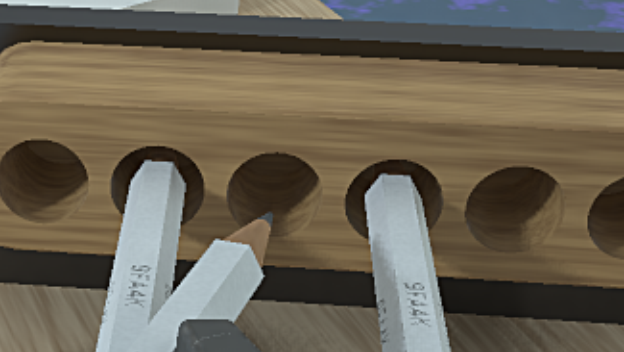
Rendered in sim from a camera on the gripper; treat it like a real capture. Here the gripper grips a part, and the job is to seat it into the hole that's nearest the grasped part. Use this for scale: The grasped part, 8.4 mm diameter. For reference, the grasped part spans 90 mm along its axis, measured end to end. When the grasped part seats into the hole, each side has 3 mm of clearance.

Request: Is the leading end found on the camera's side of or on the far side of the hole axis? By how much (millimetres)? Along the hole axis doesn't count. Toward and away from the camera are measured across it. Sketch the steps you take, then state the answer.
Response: Leading end at (270, 215), hole at (274, 195)
Gap along the axis ≈ 23.6 mm
Pushed straight in, it lands at (271, 140)
Its miss has a component of 55.5 px towards the camera
Scale that way ≈ 6.06 px/mm
Offset = 55.5 / 6.06 = 9.2 mm
Answer: 9.2 mm to the camera's side
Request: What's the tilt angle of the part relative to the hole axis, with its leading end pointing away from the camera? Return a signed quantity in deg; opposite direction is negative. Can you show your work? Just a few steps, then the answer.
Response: Leading end at (270, 215)
30 mm back along its center line: (205, 303)
If it were straight, that would be at (268, 338)
The difference has a component of 28.3 px towards the camera
At about 7.42 px/mm, that's 28.3 / 7.42 = 3.8 mm
Its back end leans asin(3.8 / 30) = 7° that way, so its leading end points away from the camera
Answer: +7
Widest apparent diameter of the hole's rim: 96 px
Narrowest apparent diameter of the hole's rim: 85 px
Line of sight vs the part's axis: 24 degrees
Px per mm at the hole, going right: 6.7
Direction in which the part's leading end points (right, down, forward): [0.36, -0.38, 0.85]
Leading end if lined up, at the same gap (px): (273, 274)
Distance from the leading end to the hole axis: 9.2 mm
